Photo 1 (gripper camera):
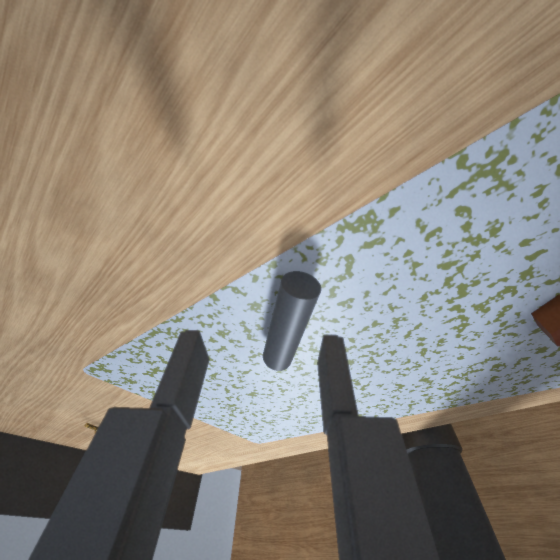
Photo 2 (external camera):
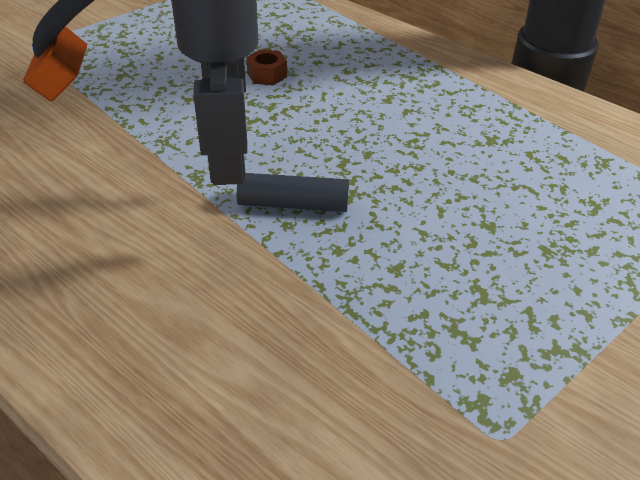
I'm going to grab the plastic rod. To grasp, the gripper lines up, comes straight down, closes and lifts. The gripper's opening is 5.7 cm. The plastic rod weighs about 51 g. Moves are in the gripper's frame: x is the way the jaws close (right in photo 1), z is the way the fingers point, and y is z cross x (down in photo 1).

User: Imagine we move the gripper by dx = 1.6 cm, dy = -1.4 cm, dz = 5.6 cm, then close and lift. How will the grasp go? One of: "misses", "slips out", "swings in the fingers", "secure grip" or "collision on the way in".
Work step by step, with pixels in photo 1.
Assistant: Open fingertips: (249, 257) and (339, 260)
Their height above the table: 1.1 cm
Way in: clear.
Between the pads: nothing. They close 0.5 cm to the side of it.
Answer: misses

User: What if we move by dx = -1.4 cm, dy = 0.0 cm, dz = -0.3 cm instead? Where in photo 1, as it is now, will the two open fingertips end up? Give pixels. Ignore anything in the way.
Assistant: (176, 349) and (292, 353)

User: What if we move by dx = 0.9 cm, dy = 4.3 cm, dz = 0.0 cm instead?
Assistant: (233, 385) and (325, 388)

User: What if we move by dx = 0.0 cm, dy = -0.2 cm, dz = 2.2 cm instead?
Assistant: (215, 310) and (316, 313)

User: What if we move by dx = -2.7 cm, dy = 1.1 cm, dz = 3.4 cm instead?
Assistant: (180, 307) and (269, 310)

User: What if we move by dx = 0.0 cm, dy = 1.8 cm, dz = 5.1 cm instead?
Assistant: (229, 297) and (310, 299)

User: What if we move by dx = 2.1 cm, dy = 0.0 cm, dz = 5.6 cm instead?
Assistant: (257, 274) and (343, 277)

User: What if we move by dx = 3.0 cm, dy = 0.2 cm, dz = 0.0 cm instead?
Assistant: (265, 350) and (379, 353)

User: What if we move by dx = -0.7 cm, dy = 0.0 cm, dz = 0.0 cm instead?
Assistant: (191, 345) and (305, 348)
